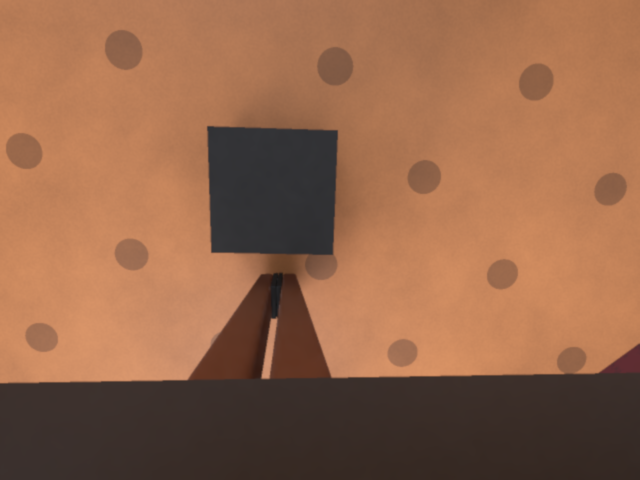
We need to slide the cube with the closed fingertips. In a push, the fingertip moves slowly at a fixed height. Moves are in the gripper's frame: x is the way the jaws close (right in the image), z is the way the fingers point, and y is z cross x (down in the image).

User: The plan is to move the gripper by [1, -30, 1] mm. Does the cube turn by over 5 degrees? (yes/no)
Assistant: no

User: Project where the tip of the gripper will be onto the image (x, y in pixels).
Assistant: [279, 210]

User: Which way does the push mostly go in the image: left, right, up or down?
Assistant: up

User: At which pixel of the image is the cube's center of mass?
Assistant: [276, 186]
